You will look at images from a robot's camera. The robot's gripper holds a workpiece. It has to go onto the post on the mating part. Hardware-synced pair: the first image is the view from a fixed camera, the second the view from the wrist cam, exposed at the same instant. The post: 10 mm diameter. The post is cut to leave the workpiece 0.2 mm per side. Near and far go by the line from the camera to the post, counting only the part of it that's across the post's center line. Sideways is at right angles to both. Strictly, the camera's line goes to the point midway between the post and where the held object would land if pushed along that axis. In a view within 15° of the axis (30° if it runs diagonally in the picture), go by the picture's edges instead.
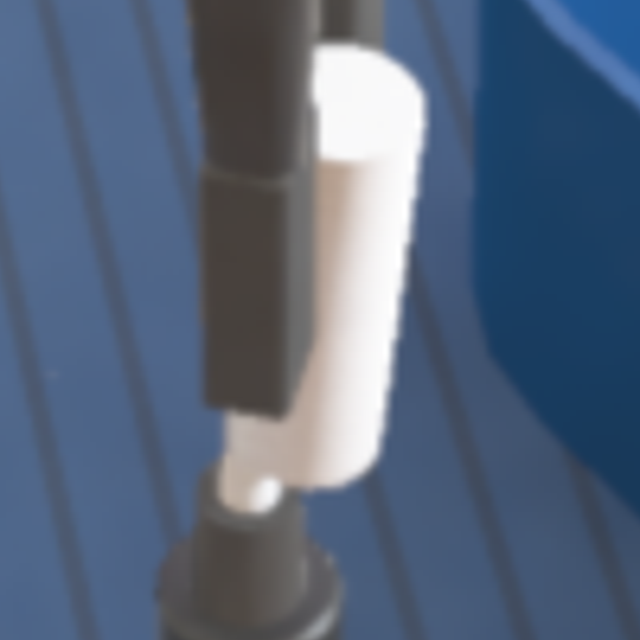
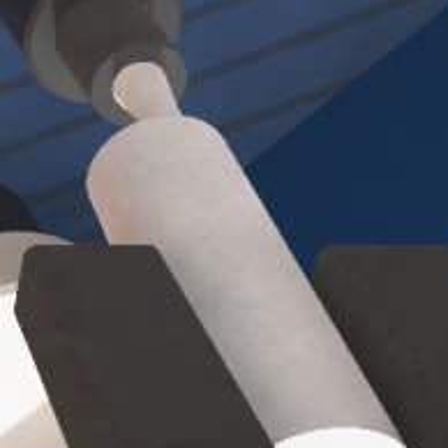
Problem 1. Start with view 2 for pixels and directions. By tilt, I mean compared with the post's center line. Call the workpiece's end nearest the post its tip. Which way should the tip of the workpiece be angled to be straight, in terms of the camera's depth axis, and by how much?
Away from the camera, 3°

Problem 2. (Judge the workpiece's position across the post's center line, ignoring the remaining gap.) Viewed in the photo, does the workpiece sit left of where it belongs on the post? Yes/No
Yes

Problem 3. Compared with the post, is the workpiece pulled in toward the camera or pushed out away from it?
Pushed out

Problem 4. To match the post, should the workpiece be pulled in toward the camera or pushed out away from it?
Pulled in

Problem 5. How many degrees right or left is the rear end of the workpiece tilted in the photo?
4° left.

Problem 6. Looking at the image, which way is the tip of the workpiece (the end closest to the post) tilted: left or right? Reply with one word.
right
